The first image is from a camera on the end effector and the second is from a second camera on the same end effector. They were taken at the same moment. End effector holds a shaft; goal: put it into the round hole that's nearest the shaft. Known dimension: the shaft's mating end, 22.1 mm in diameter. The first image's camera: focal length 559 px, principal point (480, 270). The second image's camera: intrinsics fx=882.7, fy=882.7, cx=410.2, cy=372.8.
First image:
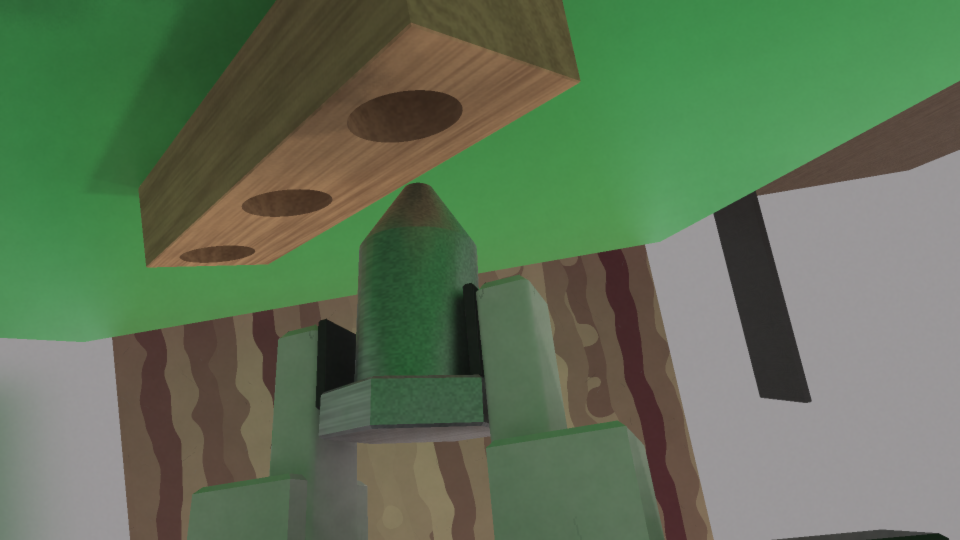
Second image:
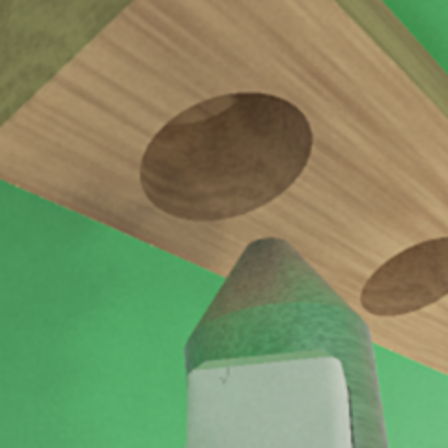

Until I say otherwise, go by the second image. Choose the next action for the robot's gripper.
Swing the shaft's rear end 14.8 degrees right and 2.6 degrees toward the camera, pivoting on its tip. Then guide it straight in.
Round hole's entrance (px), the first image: (405, 118)
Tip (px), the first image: (418, 190)
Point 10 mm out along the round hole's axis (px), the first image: (413, 165)
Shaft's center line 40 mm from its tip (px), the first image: (419, 394)
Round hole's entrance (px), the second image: (229, 161)
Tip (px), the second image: (268, 249)
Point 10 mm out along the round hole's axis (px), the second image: (254, 218)
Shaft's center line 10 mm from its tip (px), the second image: (276, 321)
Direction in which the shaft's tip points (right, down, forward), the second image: [-0.16, -0.92, 0.37]
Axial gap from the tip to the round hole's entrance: 15.1 mm
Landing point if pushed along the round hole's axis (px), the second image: (229, 161)
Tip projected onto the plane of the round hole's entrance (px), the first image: (405, 118)

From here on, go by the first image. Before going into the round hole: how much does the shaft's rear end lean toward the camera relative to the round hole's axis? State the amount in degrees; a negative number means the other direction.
12.4

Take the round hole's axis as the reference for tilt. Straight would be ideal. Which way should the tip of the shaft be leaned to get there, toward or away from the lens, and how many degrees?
Toward the lens, 12.4°
